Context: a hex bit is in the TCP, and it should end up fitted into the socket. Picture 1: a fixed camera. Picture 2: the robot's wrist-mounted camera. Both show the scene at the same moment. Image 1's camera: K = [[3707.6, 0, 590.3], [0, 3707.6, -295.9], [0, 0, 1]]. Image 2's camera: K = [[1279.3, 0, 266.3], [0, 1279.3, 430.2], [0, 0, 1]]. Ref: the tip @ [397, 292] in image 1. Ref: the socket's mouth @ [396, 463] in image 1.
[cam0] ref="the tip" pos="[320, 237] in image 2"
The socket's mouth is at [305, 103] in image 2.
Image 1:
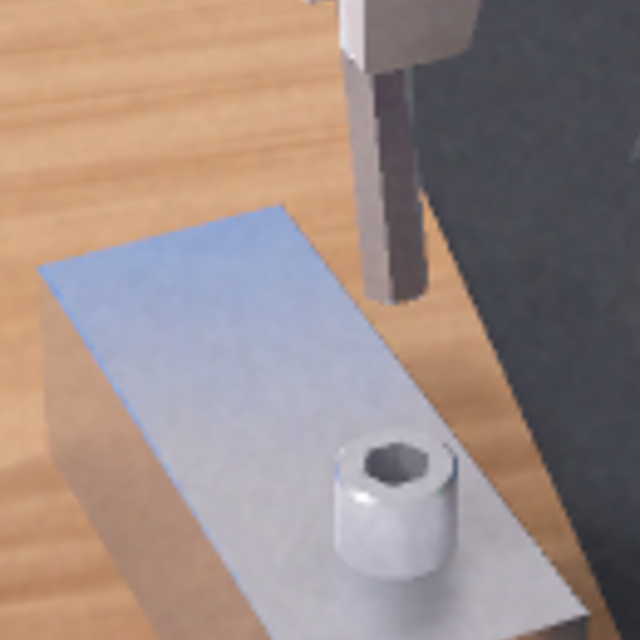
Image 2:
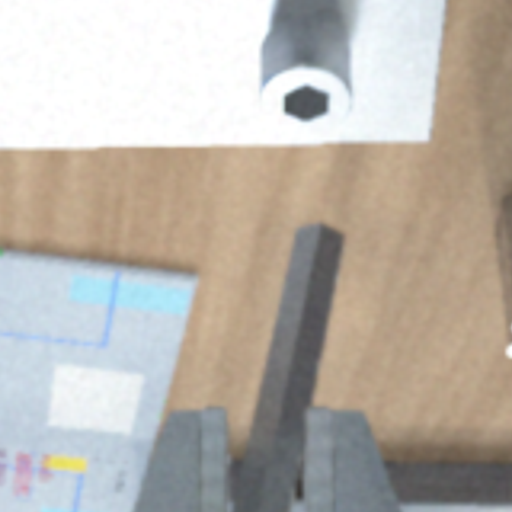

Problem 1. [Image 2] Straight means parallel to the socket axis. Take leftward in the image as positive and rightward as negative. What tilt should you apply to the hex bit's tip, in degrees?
11°

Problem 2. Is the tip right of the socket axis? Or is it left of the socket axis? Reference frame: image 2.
right

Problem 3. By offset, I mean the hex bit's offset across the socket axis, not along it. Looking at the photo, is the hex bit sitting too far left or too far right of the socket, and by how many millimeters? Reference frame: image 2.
Too far right, 1.2 mm
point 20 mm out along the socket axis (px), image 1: [396, 251]
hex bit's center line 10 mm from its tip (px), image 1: [386, 171]
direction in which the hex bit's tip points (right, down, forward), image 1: [0.07, 0.96, 0.29]
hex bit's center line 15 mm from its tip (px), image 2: [292, 368]
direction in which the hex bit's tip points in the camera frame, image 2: [0.19, -0.84, 0.50]
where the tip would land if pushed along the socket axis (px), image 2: [317, 106]
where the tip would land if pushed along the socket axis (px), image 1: [397, 473]
